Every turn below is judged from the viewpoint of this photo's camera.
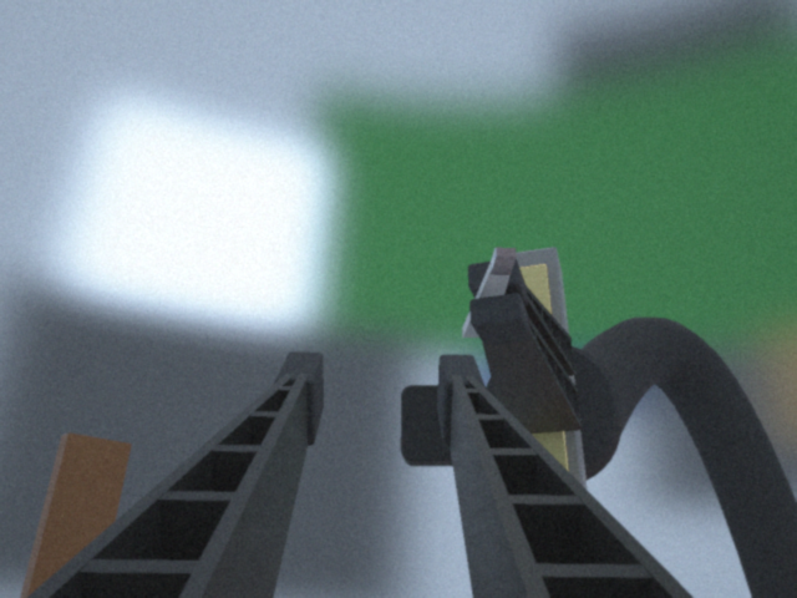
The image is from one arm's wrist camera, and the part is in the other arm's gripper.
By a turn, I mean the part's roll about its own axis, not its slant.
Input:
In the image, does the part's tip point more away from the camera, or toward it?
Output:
Toward

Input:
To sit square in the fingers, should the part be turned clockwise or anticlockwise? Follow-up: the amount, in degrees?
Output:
0°
